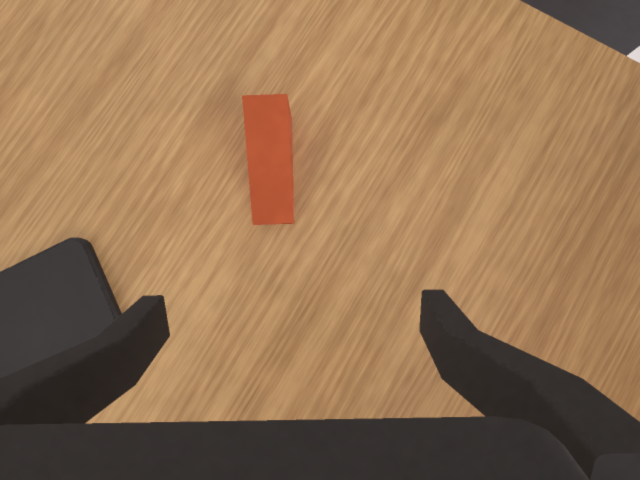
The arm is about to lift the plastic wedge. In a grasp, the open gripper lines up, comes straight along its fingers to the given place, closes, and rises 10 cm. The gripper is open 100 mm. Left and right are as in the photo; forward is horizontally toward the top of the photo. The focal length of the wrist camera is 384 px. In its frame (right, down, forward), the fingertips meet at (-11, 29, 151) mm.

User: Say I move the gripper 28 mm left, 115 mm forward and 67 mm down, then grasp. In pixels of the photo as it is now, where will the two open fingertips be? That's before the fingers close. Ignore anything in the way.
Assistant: (175, 116) and (339, 112)

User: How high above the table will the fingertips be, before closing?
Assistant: 19 mm

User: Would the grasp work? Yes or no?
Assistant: Yes

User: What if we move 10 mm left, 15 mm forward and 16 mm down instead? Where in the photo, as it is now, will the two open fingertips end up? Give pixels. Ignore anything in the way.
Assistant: (161, 278) and (387, 274)

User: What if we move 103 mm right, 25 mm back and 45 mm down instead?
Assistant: (406, 362) and (608, 358)

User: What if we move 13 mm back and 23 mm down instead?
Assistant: (186, 342) and (408, 338)

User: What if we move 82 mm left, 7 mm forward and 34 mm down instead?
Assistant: (30, 297) and (234, 293)
